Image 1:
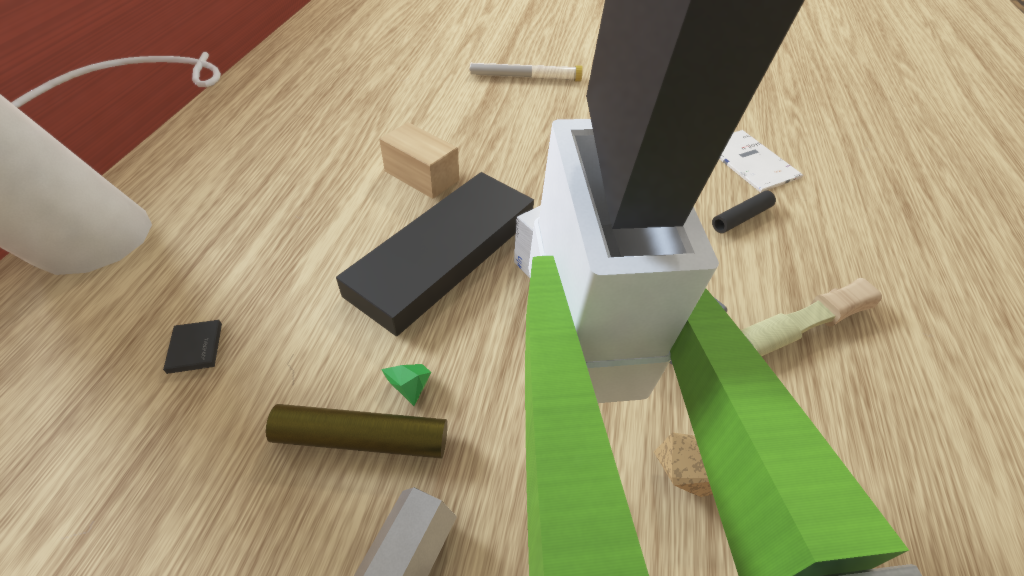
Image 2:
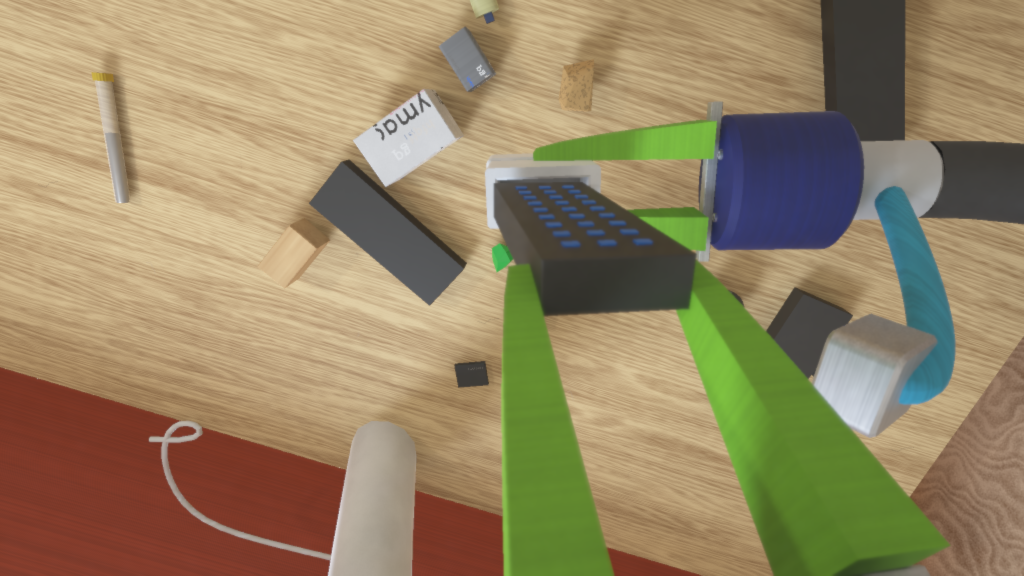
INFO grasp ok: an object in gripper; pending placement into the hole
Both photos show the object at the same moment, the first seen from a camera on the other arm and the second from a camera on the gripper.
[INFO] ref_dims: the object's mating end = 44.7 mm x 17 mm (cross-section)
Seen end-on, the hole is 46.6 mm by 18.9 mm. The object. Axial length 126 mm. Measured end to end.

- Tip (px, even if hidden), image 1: [630, 157]
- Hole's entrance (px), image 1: [626, 185]
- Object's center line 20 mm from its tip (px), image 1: [651, 95]
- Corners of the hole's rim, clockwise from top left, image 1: [575, 132], [638, 130], [688, 250], [612, 254]
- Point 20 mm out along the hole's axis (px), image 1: [646, 120]
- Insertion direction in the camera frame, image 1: [-0.06, 0.61, 0.79]
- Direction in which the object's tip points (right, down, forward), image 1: [-0.04, 0.49, 0.87]
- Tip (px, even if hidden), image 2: [537, 199]
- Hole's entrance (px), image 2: [543, 197]
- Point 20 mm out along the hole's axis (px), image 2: [545, 204]
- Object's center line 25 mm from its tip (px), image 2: [547, 209]
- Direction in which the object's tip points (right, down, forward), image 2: [-0.14, -0.35, 0.93]
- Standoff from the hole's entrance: 6.7 mm
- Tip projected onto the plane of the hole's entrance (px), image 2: [537, 197]
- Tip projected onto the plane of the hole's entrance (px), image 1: [624, 177]
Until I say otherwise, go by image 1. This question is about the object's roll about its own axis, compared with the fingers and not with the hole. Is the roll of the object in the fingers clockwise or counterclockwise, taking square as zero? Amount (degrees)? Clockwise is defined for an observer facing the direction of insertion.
2° clockwise
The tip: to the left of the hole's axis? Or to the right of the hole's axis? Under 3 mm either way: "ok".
ok
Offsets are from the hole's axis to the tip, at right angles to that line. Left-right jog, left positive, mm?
-1.1 mm
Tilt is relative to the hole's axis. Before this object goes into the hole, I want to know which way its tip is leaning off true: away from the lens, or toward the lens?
Away from the lens
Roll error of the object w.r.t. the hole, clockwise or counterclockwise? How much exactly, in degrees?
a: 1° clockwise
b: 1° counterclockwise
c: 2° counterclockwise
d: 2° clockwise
d
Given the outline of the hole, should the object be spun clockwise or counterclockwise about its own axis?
Counterclockwise
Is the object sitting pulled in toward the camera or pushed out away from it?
Pushed out away from the camera, 2.9 mm.
